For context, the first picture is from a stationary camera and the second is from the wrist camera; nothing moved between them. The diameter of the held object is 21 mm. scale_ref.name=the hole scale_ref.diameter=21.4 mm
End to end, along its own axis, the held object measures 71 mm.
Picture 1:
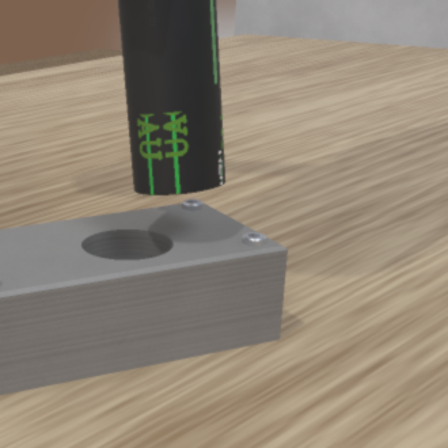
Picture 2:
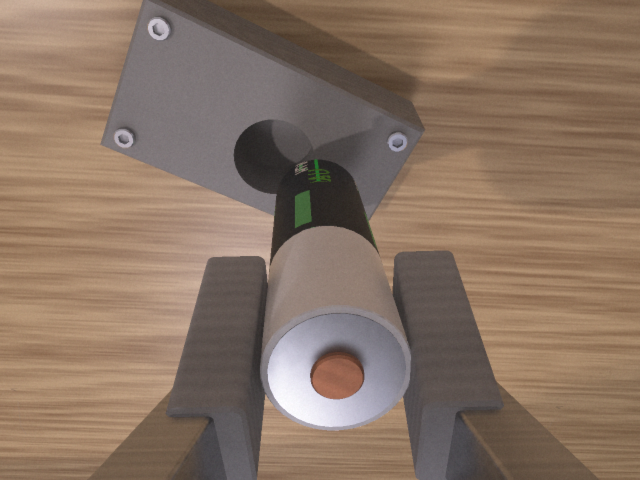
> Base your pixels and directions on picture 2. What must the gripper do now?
Tilt the held object's rear end 8 degrees away from the camera, pivoting on its tip. Shift the held object 11.9 mm left and 5.2 mm towards the camera. Then guide it straight in.
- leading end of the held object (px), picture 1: (179, 187)
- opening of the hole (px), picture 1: (127, 244)
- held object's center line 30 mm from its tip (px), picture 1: (170, 52)
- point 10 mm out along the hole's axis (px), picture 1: (127, 202)
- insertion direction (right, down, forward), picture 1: [0.04, 0.91, 0.42]
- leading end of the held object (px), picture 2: (317, 199)
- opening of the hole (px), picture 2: (274, 158)
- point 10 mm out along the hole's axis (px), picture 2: (271, 174)
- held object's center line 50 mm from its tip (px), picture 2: (328, 299)
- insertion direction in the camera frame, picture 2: [-0.01, -0.53, 0.85]
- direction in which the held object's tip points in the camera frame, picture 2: [-0.04, -0.41, 0.91]
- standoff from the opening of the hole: 12.0 mm
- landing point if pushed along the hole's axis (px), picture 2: (317, 178)
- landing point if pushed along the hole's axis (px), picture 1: (177, 236)
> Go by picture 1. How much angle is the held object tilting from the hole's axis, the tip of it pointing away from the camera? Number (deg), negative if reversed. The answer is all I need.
-6
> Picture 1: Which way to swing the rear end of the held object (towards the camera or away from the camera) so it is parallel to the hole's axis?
towards
